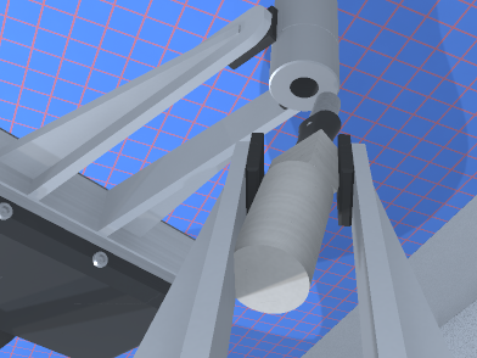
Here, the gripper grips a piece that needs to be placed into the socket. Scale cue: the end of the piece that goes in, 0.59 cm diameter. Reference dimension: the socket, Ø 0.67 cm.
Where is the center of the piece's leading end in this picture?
(328, 102)
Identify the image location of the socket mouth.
(304, 87)
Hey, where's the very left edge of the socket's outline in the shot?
(289, 87)
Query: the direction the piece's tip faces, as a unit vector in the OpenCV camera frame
[0.17, -0.45, 0.87]
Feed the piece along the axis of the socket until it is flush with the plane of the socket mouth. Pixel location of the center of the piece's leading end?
(328, 91)
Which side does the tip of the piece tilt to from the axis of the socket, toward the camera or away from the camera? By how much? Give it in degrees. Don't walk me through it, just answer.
Away, 19°
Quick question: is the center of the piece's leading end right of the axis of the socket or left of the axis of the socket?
Right
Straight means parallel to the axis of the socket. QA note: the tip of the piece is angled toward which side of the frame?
Right
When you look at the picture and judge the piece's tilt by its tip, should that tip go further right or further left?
The tip should go further left.
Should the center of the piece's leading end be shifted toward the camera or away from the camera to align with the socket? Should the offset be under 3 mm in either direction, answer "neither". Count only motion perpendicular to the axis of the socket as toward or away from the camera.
neither
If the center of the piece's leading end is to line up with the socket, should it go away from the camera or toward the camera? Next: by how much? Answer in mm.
Toward, 1.2 mm
